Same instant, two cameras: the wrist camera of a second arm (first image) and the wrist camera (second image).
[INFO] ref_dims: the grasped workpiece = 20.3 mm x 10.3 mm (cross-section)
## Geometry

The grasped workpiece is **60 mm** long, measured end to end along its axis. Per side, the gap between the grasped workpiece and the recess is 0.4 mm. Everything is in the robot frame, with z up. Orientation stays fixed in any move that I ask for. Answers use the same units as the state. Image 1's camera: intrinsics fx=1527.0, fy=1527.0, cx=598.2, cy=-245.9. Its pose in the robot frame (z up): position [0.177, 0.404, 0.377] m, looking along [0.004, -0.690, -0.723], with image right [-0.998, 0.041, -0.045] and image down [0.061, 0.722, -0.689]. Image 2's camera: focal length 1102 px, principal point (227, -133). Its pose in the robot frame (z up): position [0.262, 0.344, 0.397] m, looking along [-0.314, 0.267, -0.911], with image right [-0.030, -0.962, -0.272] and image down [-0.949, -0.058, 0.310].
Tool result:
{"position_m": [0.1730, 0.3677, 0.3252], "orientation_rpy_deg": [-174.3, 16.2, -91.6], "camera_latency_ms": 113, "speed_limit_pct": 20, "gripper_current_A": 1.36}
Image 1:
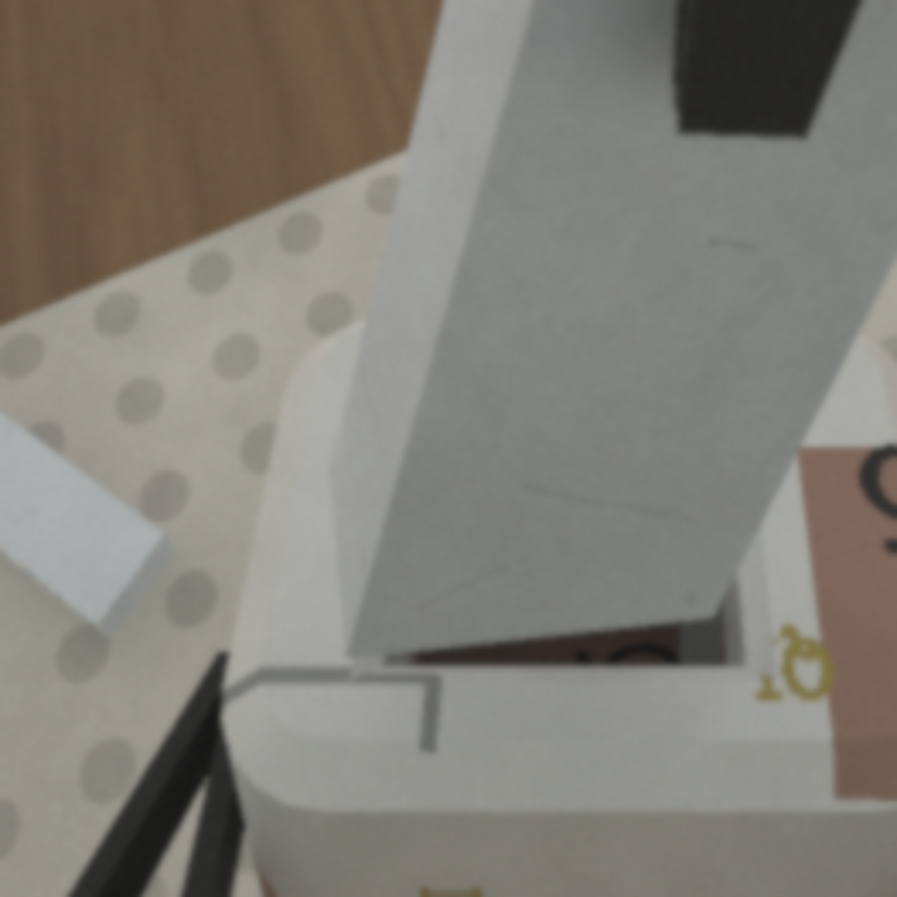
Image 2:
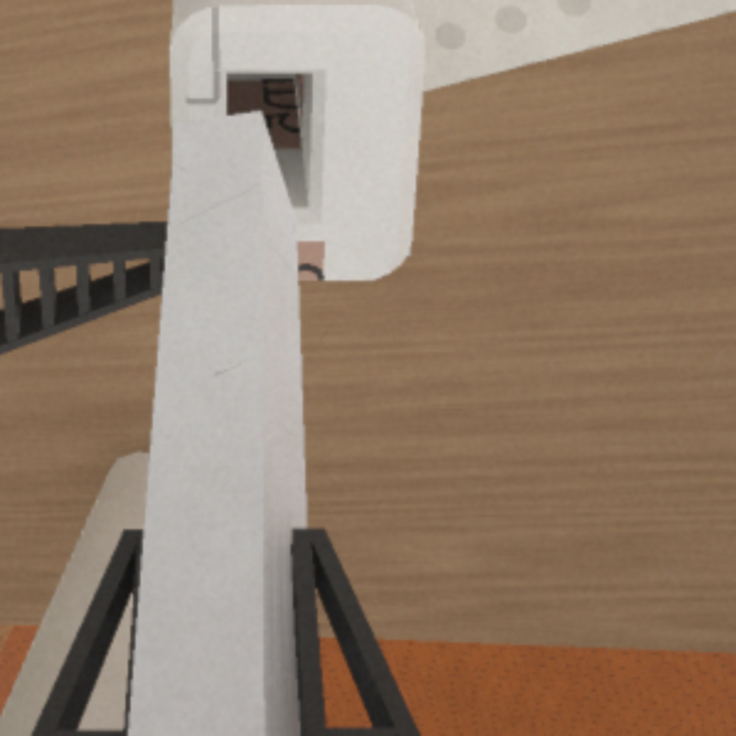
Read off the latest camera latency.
113 ms
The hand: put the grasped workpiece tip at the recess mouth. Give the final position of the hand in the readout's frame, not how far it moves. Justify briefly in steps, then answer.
Now at [0.1730, 0.3677, 0.3252]
Move by [-0.0021, -0.0016, -0.0091]
x: 0.1730 - 0.0021 = 0.1709
y: 0.3677 - 0.0016 = 0.3661
z: 0.3252 - 0.0091 = 0.3161
So: [0.1709, 0.3661, 0.3161]
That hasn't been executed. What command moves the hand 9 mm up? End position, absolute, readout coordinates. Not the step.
[0.1730, 0.3677, 0.3342]
